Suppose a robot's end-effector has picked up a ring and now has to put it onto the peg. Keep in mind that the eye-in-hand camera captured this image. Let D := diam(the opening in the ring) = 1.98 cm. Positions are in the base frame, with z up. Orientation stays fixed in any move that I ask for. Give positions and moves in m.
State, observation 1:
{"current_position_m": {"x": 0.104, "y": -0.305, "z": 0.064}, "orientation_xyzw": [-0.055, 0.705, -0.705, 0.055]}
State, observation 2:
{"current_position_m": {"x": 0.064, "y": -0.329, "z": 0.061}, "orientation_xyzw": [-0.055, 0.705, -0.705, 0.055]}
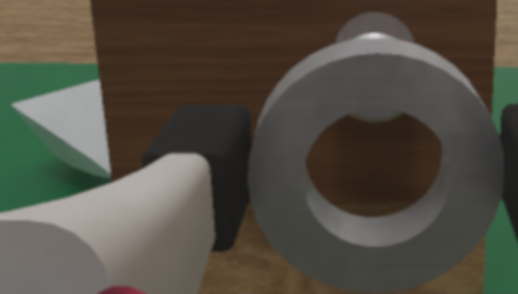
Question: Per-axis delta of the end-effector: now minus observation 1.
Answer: {"x": -0.040, "y": -0.024, "z": -0.003}
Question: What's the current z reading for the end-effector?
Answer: 0.061 m
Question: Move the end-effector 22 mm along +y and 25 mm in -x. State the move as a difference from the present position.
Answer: {"x": -0.025, "y": 0.022, "z": 0.000}
